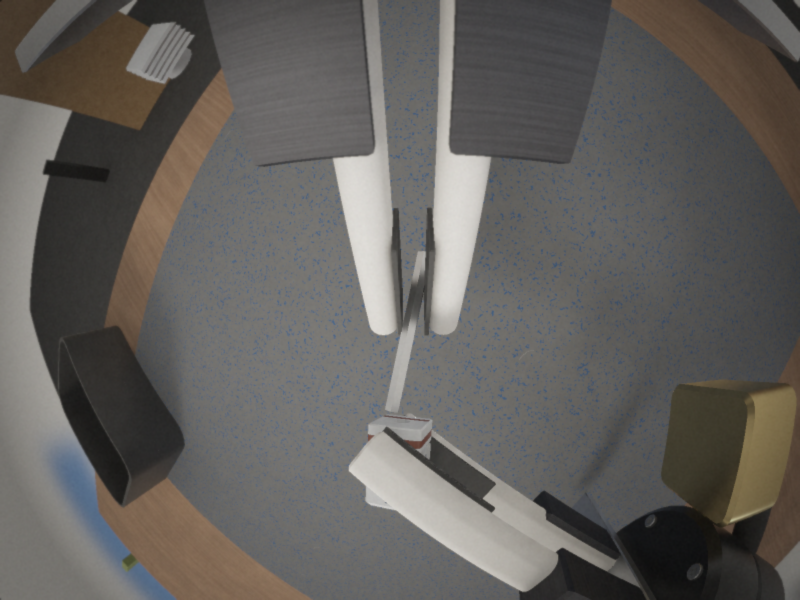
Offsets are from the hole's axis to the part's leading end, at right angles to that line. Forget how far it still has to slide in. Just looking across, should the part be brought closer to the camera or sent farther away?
closer

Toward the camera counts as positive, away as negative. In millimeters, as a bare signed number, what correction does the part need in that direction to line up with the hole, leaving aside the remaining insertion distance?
3.3

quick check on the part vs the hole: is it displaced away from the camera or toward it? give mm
away from the camera, 3.3 mm

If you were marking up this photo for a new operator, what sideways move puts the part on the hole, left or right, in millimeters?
Right, 2.9 mm

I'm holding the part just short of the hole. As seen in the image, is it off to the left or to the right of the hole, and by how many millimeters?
To the left, 2.9 mm

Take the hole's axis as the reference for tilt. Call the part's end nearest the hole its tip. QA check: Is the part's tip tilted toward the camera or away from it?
The tip is tilted 2° away from the camera.

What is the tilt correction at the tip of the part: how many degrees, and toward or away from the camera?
2° toward the camera

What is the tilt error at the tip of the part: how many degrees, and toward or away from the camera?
2° away from the camera

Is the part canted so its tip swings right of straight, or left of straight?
Left

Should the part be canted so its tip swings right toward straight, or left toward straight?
Right
